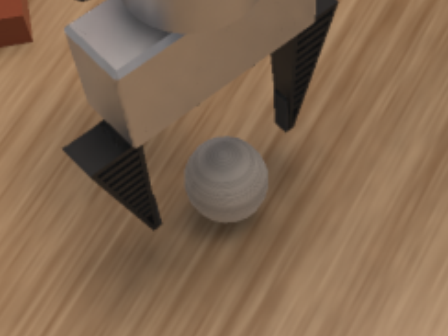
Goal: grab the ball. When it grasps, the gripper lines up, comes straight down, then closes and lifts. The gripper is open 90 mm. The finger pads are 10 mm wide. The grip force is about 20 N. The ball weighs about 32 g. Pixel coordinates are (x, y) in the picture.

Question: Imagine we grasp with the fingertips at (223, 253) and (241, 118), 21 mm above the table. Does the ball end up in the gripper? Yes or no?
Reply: Yes
